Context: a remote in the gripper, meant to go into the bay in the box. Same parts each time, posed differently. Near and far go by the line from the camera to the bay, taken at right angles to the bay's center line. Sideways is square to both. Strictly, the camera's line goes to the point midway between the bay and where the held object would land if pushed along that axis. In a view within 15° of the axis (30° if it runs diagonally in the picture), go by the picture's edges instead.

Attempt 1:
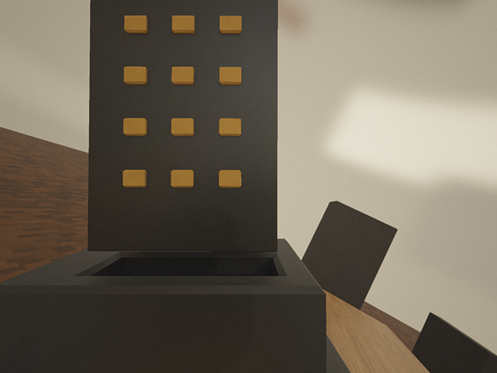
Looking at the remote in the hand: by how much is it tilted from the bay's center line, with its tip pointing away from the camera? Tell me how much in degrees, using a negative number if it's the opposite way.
0
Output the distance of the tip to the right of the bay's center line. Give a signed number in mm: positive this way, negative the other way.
0
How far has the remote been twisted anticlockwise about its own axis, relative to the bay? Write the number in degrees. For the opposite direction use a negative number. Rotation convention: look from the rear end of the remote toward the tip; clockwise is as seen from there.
0
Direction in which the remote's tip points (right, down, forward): [0.00, 1.00, -0.01]

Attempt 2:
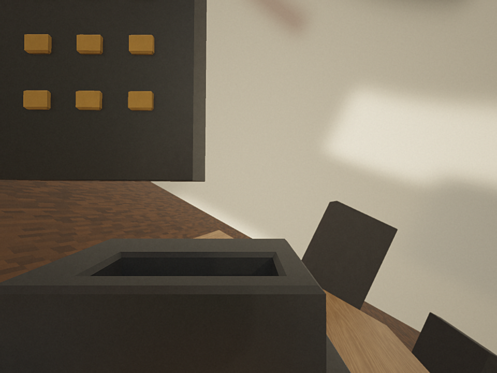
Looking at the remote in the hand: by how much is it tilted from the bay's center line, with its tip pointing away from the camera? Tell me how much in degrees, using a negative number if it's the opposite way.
0
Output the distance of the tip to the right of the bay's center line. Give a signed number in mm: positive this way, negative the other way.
-19
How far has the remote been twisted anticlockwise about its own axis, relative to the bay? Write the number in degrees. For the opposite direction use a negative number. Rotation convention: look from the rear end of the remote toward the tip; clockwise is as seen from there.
0
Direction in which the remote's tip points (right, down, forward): [-0.01, 1.00, -0.01]

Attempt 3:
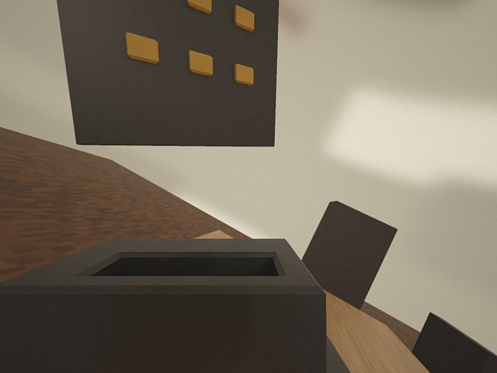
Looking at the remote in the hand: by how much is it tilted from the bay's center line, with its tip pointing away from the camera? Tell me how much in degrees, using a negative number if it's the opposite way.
10
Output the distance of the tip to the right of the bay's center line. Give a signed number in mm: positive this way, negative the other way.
0
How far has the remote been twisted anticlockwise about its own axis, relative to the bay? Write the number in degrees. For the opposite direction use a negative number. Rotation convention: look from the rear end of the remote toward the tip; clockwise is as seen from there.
35
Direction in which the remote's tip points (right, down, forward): [-0.01, 0.98, 0.17]

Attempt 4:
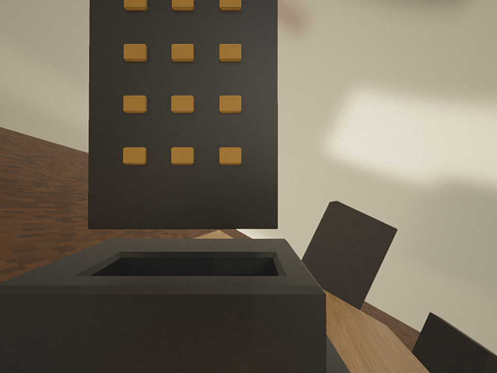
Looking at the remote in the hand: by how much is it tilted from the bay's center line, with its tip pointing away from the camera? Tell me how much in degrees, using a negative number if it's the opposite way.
0
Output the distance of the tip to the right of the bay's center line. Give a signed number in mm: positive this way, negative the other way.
0
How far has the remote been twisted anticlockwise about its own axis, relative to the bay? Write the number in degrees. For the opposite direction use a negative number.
0
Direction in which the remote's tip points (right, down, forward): [0.00, 1.00, -0.01]

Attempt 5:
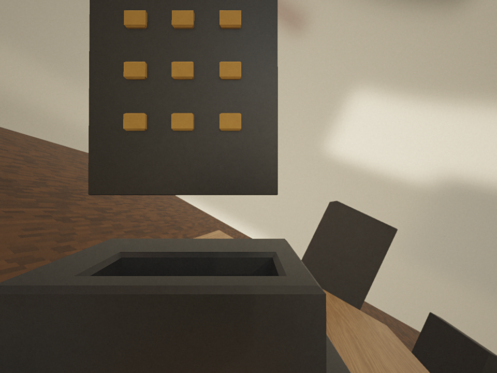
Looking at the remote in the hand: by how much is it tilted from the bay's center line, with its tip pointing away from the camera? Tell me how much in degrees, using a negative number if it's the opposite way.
0
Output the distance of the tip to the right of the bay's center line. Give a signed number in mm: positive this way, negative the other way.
0
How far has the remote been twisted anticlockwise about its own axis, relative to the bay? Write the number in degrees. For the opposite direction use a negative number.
0
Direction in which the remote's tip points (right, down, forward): [0.00, 1.00, -0.01]
